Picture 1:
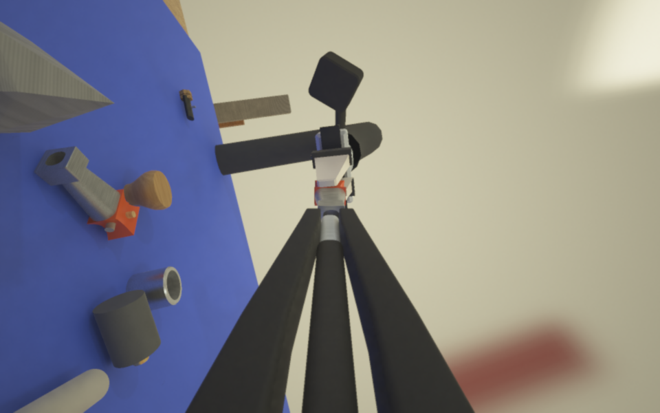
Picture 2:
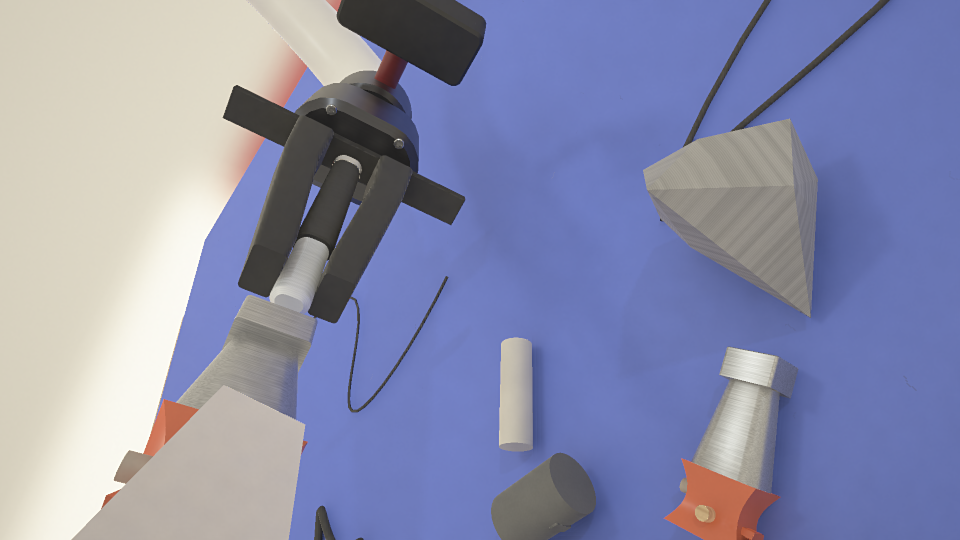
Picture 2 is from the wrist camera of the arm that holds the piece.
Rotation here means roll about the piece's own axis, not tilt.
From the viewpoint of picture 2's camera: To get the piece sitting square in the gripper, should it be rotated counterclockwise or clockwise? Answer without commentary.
Clockwise
